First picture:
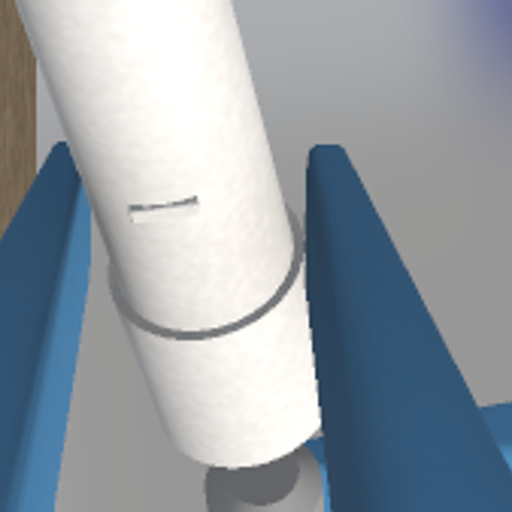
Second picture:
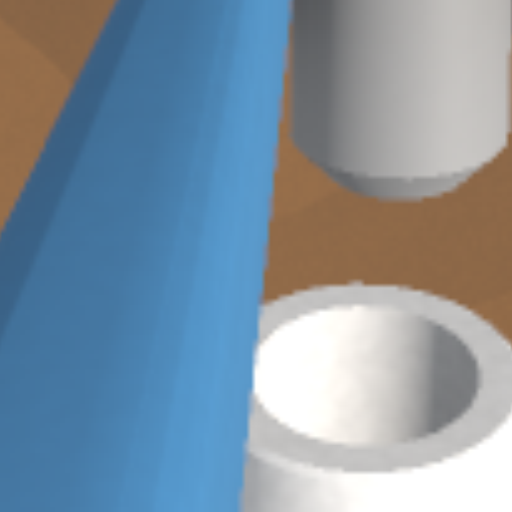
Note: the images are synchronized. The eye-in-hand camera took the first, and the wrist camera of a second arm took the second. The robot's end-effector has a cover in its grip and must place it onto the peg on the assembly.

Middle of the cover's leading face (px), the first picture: [246, 386]
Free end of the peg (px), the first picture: [261, 471]
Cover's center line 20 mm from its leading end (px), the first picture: [192, 216]
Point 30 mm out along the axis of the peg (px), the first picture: [234, 230]
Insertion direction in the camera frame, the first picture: [0.06, 0.79, 0.61]
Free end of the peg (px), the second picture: [397, 169]
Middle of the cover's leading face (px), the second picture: [365, 373]
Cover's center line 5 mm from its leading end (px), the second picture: [361, 470]
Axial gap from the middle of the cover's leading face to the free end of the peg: 9.8 mm
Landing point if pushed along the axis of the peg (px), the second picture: [370, 163]
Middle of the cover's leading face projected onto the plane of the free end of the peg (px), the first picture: [254, 457]
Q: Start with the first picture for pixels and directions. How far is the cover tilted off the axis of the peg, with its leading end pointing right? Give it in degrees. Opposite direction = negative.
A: 7
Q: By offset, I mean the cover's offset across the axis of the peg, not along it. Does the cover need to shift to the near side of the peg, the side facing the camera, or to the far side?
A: near
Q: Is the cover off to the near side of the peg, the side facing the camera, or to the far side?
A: far
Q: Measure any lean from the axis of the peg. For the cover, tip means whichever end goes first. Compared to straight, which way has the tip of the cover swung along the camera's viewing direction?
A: Toward the camera
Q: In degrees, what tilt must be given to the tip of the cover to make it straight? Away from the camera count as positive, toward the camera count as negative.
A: +2°
